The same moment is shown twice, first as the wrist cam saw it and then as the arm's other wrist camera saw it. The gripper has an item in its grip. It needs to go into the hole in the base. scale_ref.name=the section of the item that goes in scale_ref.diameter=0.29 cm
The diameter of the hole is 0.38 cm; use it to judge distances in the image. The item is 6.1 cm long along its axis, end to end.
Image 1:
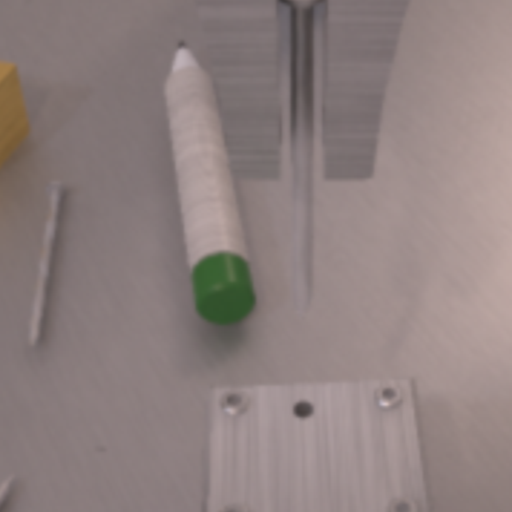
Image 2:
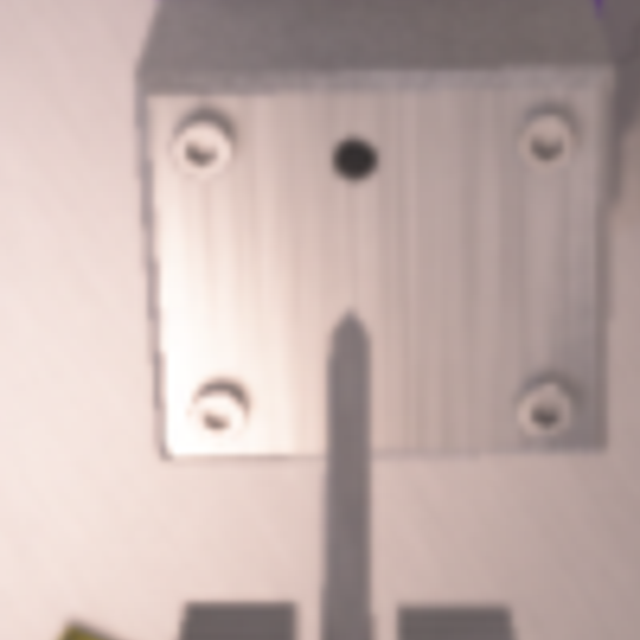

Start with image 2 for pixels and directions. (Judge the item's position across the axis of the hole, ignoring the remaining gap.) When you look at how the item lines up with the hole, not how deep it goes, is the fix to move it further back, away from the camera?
No
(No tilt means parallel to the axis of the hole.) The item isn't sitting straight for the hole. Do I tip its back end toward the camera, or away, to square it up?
Toward
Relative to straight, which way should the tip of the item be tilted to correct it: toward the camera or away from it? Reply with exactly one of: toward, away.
away
